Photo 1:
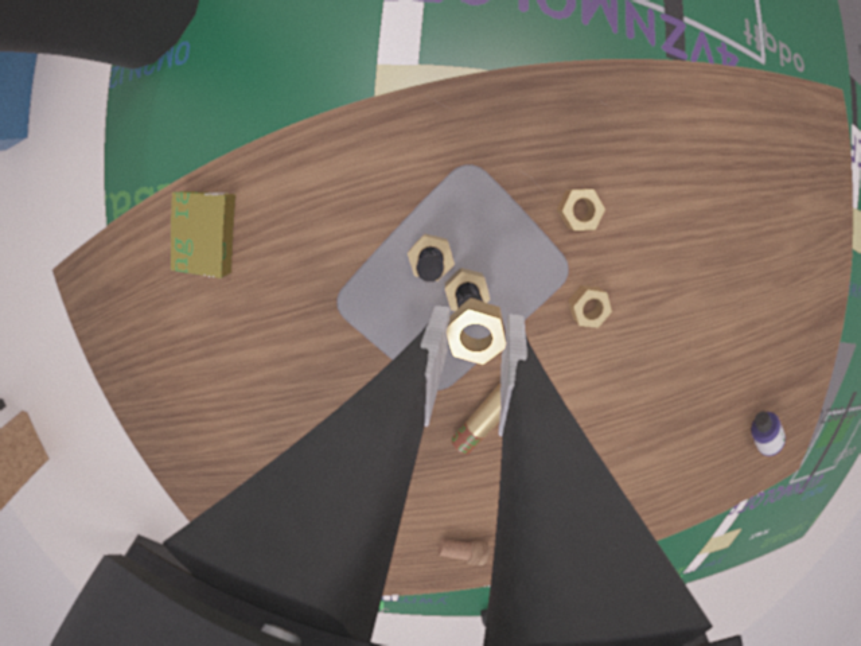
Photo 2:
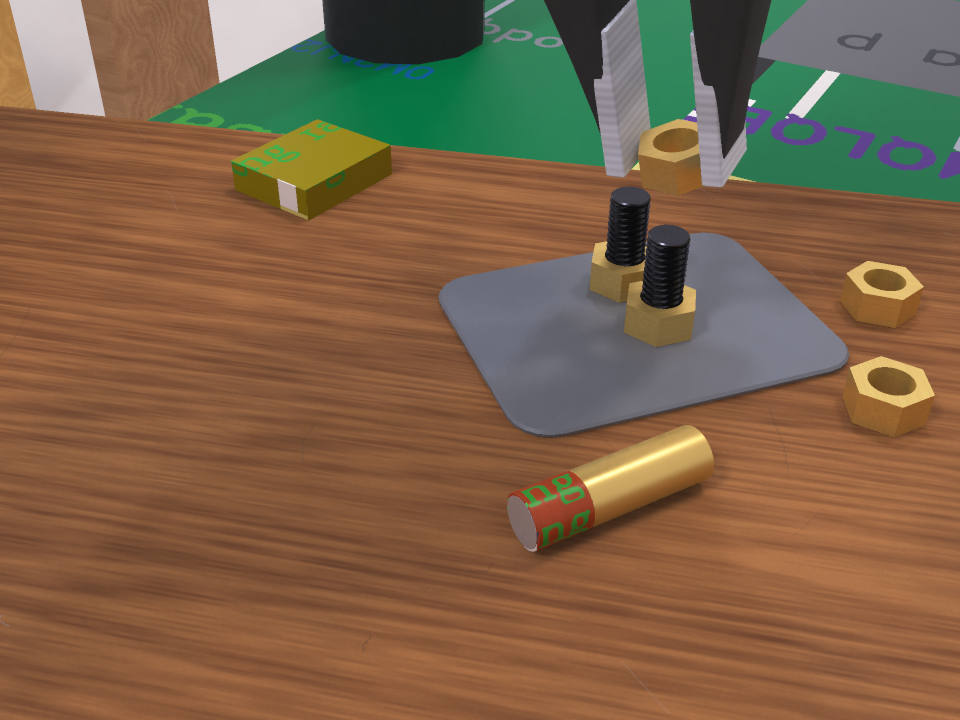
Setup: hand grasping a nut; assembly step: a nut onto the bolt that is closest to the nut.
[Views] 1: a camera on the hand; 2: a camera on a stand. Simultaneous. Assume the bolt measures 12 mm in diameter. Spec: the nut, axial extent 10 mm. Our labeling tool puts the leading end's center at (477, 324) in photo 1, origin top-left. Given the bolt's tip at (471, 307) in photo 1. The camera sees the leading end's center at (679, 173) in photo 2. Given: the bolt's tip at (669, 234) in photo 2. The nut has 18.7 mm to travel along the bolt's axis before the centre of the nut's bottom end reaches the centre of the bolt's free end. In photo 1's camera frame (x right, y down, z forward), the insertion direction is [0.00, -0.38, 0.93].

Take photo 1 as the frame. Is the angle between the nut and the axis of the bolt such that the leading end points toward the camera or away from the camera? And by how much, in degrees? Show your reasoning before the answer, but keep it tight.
Leading end at (477, 324)
10 mm back along its center line: (476, 337)
If it were straight, that would be at (480, 334)
The difference has a component of 2.3 px away from the camera
At about 2.62 px/mm, that's 2.3 / 2.62 = 0.9 mm
Its back end leans asin(0.9 / 10) = 5° that way, so its leading end points toward the camera
Answer: toward, 5°
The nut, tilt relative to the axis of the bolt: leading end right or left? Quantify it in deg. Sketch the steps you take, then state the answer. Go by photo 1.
Leading end at (477, 324)
10 mm back along its center line: (476, 337)
If it were straight, that would be at (480, 334)
The difference has a component of 5.3 px left
At about 2.85 px/mm, that's 5.3 / 2.85 = 1.9 mm
Its back end leans asin(1.9 / 10) = 11° that way, so its leading end points right
Answer: right, 11°
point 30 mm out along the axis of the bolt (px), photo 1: (478, 335)
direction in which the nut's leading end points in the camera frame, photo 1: [0.16, -0.49, 0.86]
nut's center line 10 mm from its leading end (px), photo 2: (676, 140)
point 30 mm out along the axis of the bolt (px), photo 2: (681, 133)
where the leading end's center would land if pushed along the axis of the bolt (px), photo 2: (672, 235)
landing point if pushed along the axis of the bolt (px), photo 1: (473, 308)
